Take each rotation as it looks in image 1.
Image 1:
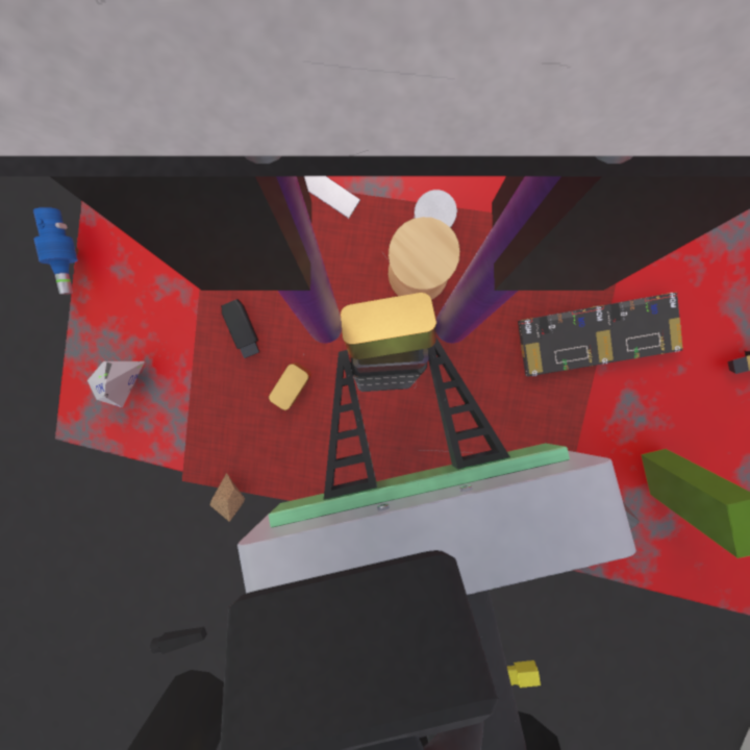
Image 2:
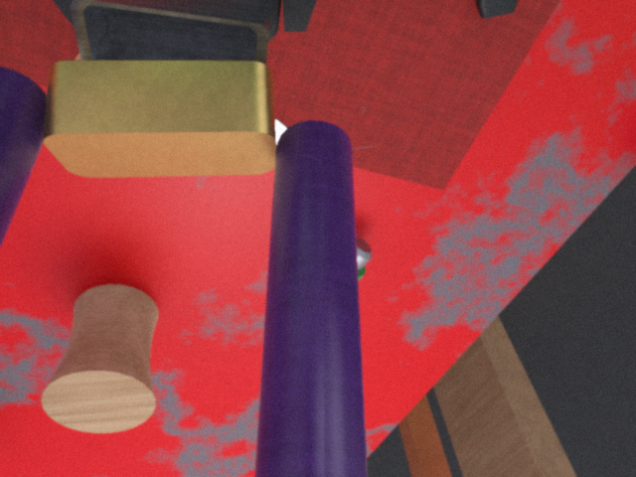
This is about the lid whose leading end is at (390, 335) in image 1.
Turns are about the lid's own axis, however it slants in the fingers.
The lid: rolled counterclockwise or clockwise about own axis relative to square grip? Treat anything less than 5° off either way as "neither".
Counterclockwise
